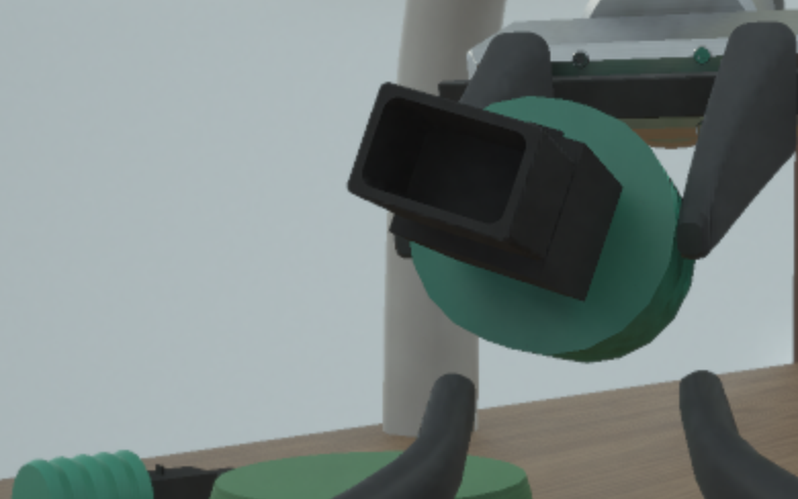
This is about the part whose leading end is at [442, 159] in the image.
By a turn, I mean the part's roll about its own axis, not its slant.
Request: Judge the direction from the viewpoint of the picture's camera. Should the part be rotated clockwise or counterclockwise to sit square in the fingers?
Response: Counterclockwise

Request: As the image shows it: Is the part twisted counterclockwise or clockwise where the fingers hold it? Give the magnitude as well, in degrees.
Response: Clockwise, 17°
